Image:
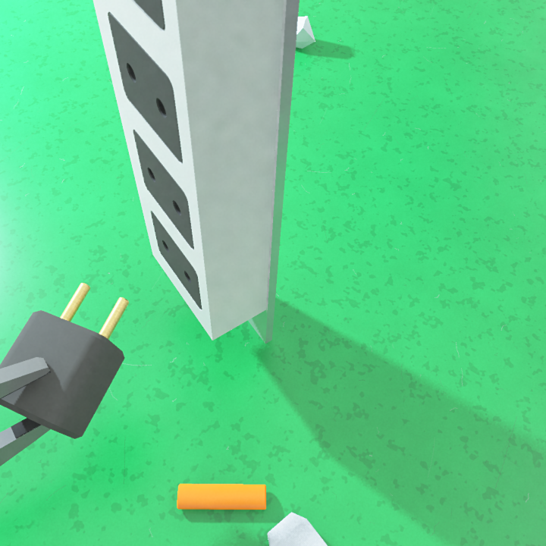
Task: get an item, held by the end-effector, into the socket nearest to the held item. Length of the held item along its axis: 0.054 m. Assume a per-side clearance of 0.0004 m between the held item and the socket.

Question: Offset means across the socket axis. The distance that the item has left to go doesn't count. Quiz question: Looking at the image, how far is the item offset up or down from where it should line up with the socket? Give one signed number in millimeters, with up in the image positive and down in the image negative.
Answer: +2 mm

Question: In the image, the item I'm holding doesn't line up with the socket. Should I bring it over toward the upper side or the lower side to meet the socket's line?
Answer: lower

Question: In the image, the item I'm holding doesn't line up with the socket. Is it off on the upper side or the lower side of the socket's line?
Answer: upper

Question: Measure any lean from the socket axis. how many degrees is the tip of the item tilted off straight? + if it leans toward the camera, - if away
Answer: -9.4°

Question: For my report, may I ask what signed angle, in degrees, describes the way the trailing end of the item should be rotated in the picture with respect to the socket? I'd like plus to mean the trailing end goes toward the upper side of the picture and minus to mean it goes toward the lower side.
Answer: +32.5°

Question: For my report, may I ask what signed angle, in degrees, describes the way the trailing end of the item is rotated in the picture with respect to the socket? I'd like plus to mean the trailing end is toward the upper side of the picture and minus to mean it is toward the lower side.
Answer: -32.5°

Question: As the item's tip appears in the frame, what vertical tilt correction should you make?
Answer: Tip tilted down
